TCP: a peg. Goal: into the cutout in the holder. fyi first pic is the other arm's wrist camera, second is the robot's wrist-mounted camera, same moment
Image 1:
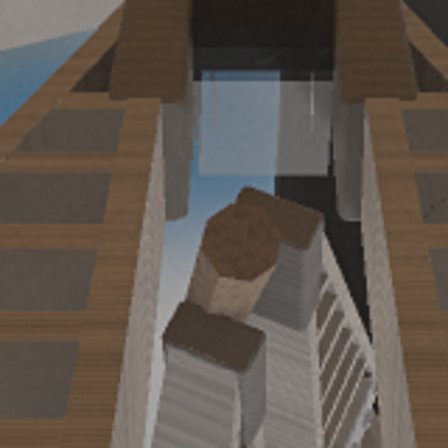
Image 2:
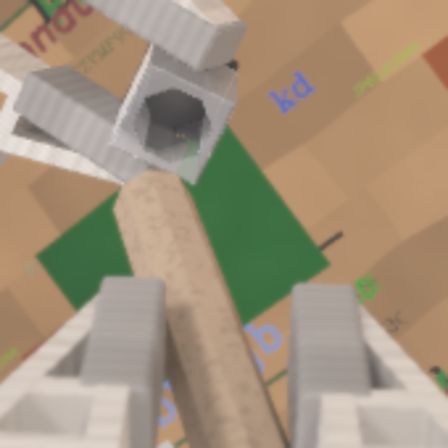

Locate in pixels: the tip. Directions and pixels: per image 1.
(241, 241)

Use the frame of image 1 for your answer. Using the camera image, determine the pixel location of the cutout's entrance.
(263, 125)

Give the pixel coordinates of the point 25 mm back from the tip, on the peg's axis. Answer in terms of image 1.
(227, 278)

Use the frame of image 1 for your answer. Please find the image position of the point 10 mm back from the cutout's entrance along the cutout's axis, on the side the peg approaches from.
(263, 176)

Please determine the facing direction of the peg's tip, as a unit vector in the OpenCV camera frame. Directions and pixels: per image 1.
[0.10, -0.36, -0.93]

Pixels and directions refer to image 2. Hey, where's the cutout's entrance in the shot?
(172, 125)

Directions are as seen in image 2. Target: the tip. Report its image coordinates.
(152, 202)

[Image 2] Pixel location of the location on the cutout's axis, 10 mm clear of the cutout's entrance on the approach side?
(168, 148)

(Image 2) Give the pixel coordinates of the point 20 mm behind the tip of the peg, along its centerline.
(186, 296)

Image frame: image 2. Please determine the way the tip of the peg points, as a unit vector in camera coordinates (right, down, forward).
[-0.24, -0.61, 0.76]

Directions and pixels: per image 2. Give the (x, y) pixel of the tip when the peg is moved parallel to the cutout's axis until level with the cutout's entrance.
(163, 140)

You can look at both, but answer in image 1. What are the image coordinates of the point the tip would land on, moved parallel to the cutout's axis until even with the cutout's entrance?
(239, 127)

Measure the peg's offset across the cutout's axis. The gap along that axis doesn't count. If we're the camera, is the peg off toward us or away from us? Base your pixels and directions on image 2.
away from us

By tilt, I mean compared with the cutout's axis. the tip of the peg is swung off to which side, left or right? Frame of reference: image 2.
left

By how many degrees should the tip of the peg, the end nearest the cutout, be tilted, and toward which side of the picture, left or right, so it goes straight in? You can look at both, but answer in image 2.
17.7° to the right

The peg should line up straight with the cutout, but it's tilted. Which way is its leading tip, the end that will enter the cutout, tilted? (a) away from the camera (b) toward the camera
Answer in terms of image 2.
b
